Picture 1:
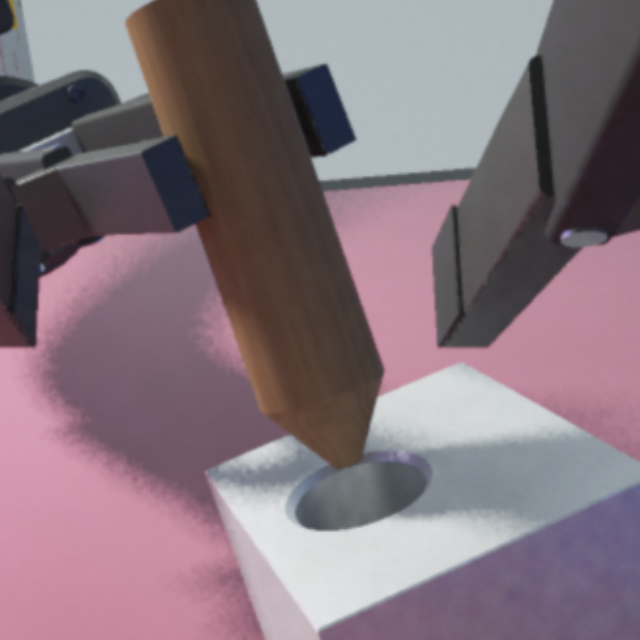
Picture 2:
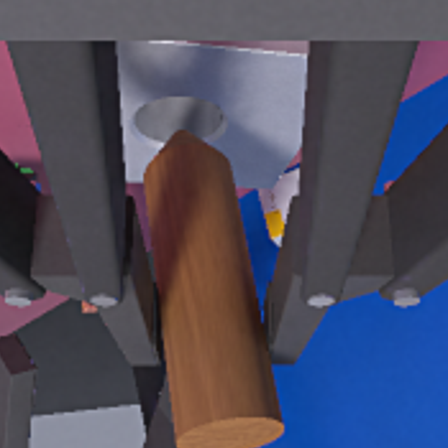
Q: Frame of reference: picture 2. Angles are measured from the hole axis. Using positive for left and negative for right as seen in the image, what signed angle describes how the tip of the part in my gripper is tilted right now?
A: 5°

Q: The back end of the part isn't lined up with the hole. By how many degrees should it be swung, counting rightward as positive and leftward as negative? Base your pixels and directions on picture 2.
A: -5°

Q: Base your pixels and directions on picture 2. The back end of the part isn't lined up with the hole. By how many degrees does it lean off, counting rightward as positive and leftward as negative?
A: +5°

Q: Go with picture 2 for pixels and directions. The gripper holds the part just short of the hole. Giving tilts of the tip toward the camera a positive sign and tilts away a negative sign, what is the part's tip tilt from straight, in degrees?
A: -13°

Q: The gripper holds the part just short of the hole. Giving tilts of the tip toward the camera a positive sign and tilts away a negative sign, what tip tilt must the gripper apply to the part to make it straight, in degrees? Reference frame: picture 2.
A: +13°

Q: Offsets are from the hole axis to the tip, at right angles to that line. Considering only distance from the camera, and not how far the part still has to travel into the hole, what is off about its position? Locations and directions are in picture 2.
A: It is too close to the camera

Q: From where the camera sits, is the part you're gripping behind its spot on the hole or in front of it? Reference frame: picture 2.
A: In front
